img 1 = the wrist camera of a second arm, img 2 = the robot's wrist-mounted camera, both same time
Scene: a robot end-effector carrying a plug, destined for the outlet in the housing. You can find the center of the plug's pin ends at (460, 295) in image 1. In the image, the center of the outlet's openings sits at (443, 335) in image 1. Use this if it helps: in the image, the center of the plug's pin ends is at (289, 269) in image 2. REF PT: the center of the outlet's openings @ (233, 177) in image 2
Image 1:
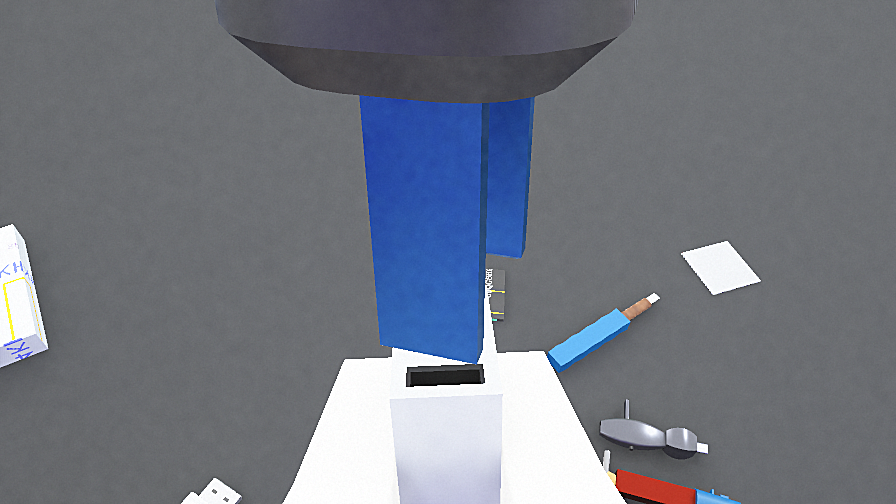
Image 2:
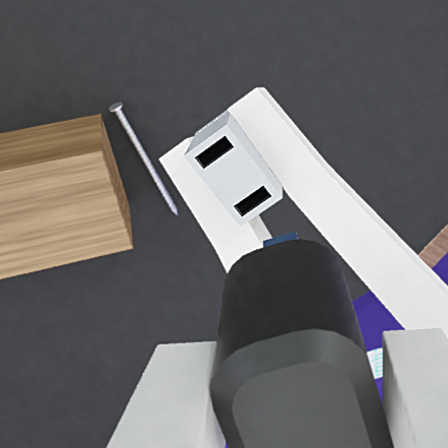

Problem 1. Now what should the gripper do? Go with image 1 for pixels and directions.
Twist the plug 20 degrees counterclockwise, as seen from its rear end. Move the plug 2 mm left and 17 mm away from the camera. Then guide it straight in.
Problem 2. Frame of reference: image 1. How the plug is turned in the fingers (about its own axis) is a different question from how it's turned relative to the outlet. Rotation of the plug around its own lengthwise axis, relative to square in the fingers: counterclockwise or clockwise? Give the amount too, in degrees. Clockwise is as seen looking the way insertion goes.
13 degrees counterclockwise
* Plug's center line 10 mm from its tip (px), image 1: (460, 164)
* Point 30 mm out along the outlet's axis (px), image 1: (432, 50)
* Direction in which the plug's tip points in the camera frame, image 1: [0.01, 0.86, 0.52]
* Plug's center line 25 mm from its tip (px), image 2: (296, 335)
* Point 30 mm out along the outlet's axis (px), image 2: (222, 228)
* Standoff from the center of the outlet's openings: 17 mm
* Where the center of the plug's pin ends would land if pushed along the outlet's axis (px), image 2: (288, 236)
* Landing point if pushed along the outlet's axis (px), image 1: (464, 460)
